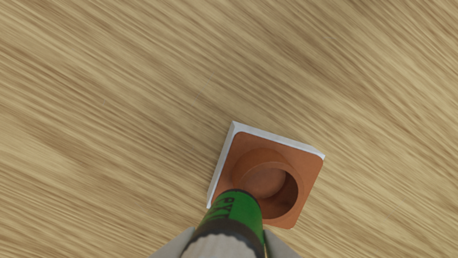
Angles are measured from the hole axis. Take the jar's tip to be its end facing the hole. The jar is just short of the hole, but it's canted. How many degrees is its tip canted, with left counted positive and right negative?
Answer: -6°
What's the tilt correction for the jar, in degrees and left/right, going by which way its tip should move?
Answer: 6° left
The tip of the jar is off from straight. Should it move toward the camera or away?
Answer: toward
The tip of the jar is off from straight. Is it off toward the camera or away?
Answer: away
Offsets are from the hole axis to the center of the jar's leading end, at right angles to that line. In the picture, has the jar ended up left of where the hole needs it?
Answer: Yes
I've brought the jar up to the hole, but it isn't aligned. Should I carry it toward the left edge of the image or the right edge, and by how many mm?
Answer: The right edge, 23.6 mm
